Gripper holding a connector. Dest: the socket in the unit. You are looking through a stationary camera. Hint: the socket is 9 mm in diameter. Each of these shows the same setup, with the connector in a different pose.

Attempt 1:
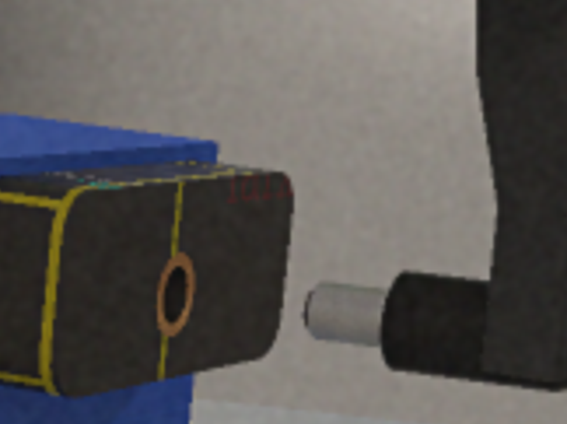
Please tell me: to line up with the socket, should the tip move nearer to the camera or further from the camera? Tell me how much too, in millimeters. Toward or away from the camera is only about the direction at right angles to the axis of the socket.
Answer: 10.4 mm further
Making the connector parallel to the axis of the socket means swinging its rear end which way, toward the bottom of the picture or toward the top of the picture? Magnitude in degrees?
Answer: 1° down
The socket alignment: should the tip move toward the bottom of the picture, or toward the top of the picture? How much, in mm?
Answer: 1.0 mm down
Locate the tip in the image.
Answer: (312, 309)
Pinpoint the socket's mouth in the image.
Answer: (175, 294)
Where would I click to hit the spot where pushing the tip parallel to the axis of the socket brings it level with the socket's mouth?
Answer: (147, 283)
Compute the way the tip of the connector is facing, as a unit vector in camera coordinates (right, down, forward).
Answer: [-0.87, -0.17, 0.46]

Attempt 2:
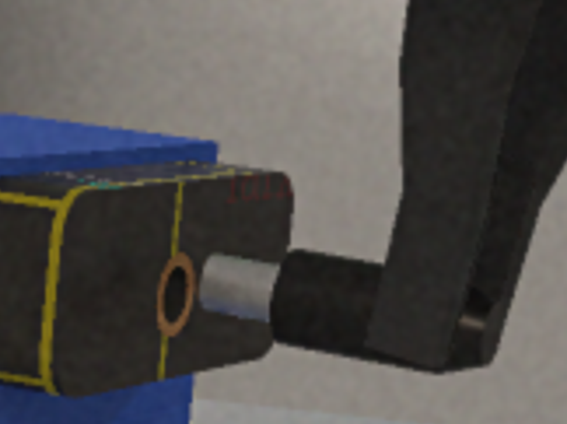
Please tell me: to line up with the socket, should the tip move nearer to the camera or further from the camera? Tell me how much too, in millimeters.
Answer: 5.1 mm further
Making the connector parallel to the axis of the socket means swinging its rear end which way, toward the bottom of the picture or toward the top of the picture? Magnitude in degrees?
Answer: 2° up
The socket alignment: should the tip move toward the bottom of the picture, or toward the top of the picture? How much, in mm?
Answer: 2.8 mm down
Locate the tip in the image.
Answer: (203, 280)
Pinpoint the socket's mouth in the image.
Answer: (175, 294)
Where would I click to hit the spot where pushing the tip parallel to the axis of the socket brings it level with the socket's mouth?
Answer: (164, 274)
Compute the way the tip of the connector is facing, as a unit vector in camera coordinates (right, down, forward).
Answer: [-0.89, -0.22, 0.40]

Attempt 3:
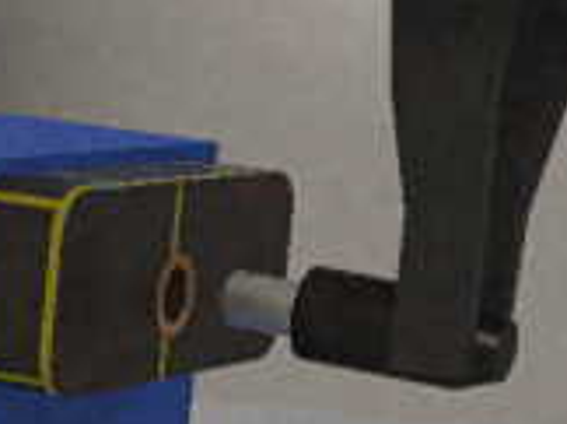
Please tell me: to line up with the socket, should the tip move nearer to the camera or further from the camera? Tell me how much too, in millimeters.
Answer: 6.8 mm nearer
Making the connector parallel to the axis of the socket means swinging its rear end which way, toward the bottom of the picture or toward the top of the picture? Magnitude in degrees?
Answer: 2° up
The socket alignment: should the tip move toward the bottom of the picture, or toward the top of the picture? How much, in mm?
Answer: 1.0 mm down
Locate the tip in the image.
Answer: (226, 296)
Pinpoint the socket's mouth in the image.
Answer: (175, 294)
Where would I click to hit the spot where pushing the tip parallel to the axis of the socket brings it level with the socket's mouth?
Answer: (194, 291)
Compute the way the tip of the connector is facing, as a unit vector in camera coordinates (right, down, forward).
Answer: [-0.88, -0.23, 0.43]

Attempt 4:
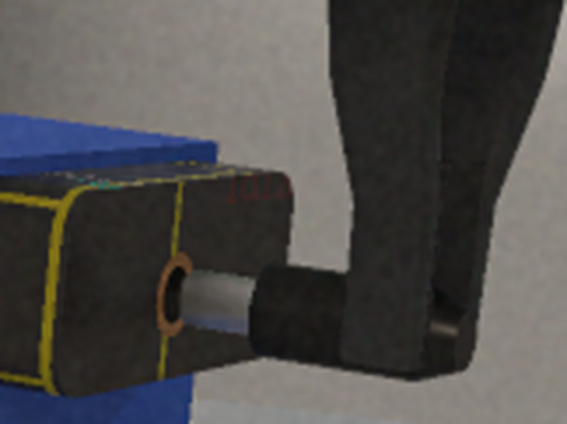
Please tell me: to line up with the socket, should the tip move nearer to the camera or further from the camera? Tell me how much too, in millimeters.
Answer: 0.0 mm
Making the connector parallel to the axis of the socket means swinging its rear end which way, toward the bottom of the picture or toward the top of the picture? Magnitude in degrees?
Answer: 0°
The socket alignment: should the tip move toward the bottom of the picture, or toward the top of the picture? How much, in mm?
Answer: 0.0 mm
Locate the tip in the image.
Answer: (184, 296)
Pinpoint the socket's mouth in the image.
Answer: (175, 294)
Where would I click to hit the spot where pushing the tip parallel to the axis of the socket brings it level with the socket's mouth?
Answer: (175, 294)
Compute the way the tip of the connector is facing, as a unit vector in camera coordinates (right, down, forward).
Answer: [-0.88, -0.19, 0.44]

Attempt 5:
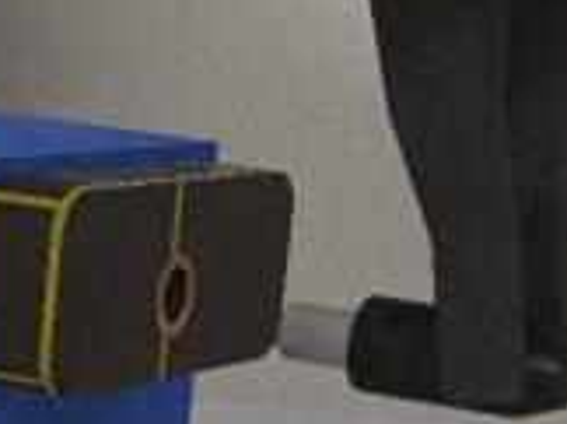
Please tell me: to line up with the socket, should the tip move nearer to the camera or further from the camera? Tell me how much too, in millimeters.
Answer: 0.9 mm further
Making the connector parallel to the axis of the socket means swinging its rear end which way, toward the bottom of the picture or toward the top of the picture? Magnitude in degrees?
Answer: 0°
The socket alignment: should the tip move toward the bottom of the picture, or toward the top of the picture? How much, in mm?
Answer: 2.5 mm up
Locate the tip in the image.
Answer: (283, 329)
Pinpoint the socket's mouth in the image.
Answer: (175, 294)
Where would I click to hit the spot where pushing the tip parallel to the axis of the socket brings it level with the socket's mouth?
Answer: (170, 311)
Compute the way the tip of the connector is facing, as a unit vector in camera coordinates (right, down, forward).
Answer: [-0.85, -0.20, 0.49]

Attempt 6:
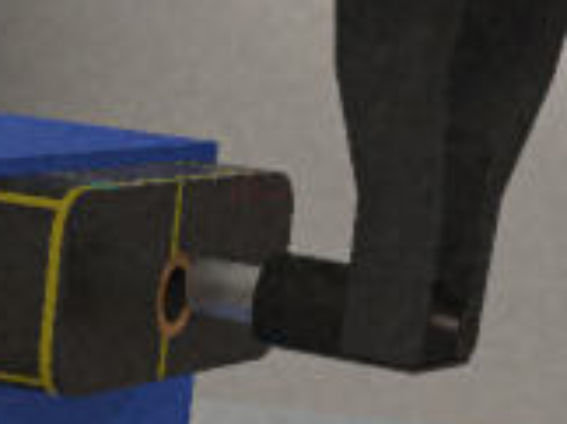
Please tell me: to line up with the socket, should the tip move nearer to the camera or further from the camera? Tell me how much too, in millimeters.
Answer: 3.0 mm nearer
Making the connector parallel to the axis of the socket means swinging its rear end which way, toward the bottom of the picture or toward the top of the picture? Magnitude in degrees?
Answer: 2° up
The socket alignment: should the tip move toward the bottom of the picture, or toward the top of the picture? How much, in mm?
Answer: 2.1 mm down
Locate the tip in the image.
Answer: (190, 283)
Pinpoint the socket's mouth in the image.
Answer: (175, 294)
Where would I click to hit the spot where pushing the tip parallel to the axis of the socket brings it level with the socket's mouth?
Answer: (185, 282)
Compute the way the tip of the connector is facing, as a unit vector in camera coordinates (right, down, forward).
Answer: [-0.87, -0.22, 0.45]
